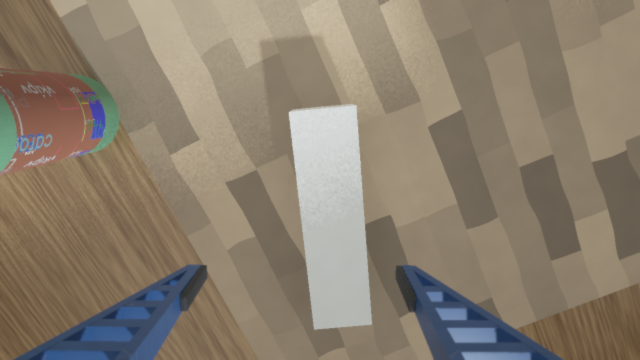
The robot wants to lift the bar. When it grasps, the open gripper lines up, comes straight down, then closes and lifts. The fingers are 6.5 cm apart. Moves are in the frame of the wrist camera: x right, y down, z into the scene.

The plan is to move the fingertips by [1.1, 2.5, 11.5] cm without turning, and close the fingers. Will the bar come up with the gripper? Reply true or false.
true

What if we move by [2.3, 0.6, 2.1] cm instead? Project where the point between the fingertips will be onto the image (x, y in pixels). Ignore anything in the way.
[360, 271]

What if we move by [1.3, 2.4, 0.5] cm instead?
[338, 333]
